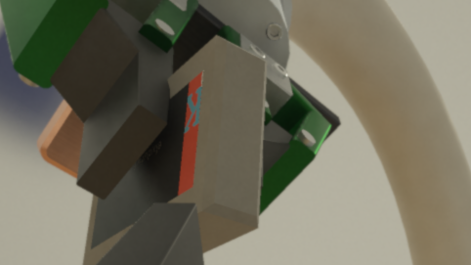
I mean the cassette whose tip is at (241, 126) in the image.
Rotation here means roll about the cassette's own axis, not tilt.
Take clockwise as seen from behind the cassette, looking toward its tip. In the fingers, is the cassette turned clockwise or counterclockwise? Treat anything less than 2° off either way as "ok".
clockwise
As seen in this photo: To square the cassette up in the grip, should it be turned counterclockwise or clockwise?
clockwise
